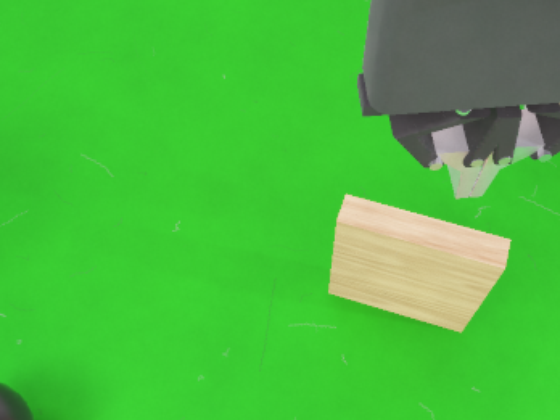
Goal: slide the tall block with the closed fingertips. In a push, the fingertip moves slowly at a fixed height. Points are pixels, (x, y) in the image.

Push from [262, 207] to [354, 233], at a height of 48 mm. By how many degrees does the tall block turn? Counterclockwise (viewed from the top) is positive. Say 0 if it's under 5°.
0
